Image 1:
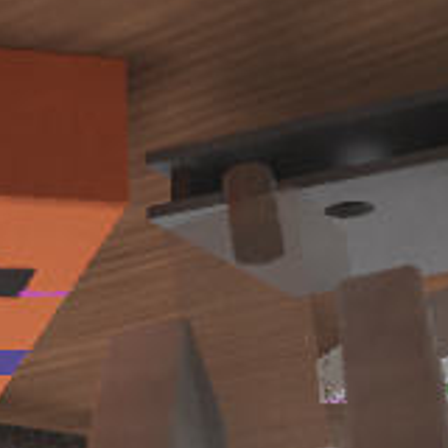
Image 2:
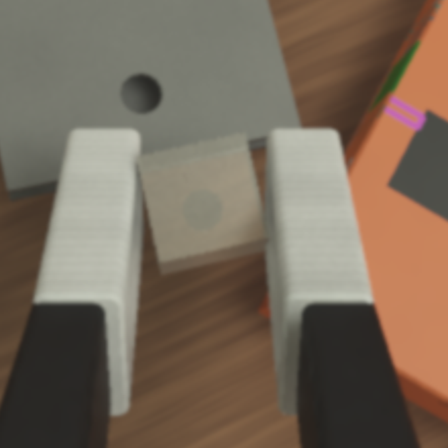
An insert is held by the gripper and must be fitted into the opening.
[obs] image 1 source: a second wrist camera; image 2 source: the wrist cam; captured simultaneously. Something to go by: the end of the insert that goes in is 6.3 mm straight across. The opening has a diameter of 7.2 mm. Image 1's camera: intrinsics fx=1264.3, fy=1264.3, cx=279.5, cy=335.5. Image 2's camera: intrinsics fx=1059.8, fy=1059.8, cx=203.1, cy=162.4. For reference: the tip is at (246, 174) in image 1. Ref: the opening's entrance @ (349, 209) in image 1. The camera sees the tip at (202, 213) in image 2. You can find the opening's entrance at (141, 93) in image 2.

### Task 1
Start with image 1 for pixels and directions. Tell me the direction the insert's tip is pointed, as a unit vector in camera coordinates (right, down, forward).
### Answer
[-0.15, -0.92, 0.35]

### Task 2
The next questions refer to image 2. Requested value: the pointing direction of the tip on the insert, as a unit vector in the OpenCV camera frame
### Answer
[0.00, 0.10, 0.99]

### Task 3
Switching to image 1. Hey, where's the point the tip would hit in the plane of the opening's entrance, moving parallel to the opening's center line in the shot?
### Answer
(246, 169)

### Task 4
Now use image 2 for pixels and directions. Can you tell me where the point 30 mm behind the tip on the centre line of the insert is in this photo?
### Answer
(202, 201)

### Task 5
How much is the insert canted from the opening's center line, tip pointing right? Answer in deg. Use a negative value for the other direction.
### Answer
+7

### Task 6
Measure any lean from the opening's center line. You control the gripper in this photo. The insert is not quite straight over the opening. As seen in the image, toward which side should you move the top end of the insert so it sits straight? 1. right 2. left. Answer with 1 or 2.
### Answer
1

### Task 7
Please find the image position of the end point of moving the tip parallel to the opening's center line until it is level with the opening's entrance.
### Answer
(202, 213)

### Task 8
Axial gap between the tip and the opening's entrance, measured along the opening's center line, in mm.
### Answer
1 mm

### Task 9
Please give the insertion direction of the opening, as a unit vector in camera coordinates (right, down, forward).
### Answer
[-0.12, 0.22, 0.97]

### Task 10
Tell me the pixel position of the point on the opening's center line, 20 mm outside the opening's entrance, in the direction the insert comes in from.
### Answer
(150, 56)

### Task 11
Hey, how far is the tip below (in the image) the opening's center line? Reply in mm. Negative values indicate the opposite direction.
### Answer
+21

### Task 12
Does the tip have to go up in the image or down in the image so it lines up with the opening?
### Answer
up

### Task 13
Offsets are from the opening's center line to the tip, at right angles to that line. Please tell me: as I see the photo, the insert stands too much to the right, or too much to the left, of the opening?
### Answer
Too much to the right

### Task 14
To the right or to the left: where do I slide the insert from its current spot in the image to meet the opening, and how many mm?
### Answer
To the left, 10 mm

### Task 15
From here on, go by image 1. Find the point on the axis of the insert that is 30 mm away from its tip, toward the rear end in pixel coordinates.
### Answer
(283, 400)

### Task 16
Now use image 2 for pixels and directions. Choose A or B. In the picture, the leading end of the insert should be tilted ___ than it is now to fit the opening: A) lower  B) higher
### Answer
A

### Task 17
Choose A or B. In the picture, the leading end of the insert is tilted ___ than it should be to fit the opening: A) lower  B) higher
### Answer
B
